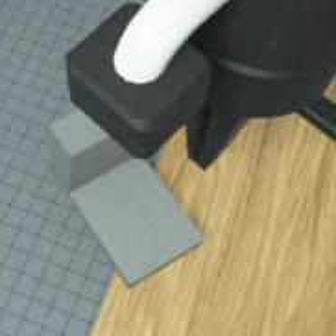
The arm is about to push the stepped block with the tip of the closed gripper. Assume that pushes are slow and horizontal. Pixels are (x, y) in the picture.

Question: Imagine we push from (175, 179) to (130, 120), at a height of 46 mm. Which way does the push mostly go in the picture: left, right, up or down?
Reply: up

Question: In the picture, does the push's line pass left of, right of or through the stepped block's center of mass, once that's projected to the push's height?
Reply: Right of it

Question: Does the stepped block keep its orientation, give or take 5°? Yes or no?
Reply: No
